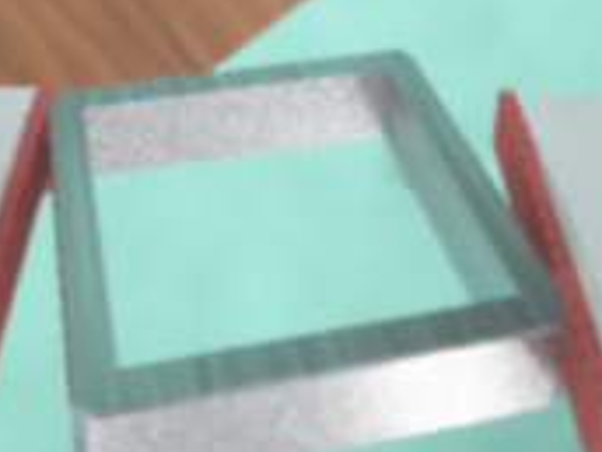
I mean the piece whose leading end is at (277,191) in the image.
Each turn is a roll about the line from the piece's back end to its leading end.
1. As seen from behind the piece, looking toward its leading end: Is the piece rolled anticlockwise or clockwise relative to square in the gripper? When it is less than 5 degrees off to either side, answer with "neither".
clockwise
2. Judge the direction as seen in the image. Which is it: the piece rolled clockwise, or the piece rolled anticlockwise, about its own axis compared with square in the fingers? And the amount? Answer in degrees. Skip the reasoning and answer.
anticlockwise, 13 degrees
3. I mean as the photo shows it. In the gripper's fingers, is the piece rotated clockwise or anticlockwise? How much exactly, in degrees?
anticlockwise, 13 degrees
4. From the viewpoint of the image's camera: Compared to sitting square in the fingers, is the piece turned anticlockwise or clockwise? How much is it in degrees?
anticlockwise, 13 degrees
